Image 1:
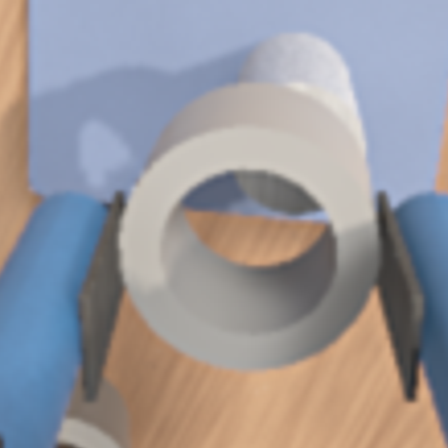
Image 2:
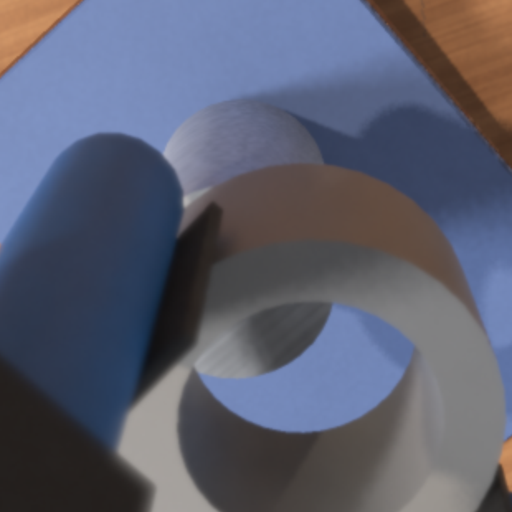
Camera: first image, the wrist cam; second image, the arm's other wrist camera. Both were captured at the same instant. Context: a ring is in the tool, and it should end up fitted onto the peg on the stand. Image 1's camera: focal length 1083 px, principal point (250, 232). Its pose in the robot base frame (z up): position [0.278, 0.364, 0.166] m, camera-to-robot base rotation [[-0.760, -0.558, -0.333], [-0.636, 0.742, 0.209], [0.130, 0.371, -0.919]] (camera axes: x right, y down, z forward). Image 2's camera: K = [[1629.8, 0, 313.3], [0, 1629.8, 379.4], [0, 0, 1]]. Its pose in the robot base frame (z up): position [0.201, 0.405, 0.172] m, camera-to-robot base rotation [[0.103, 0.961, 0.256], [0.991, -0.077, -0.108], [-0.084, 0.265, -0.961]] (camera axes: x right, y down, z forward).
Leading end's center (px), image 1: (257, 193)
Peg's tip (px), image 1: (297, 151)
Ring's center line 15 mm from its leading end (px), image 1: (251, 236)
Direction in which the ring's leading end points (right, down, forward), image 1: [0.05, -0.36, 0.93]
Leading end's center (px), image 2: (301, 327)
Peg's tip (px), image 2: (233, 284)
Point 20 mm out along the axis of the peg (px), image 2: (226, 365)
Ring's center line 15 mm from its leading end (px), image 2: (308, 397)
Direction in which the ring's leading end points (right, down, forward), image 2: [-0.04, -0.39, 0.92]
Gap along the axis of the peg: 8 mm
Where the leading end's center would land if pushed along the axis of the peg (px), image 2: (300, 296)
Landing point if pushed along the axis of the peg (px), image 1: (258, 174)
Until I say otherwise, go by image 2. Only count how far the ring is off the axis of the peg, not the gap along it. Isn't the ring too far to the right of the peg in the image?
Yes
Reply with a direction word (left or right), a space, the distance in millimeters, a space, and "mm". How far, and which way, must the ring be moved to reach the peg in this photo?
left 6 mm
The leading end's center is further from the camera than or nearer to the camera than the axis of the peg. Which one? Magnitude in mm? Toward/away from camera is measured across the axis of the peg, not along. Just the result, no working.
1 mm further
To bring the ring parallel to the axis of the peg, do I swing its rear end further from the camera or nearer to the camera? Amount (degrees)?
1.0 deg nearer
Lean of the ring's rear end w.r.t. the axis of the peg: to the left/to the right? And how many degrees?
1.3 deg right
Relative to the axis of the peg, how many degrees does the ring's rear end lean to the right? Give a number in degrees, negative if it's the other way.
+1.3
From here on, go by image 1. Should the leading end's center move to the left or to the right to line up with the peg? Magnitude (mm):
5 mm right
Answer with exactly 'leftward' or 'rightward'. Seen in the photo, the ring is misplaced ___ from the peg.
leftward
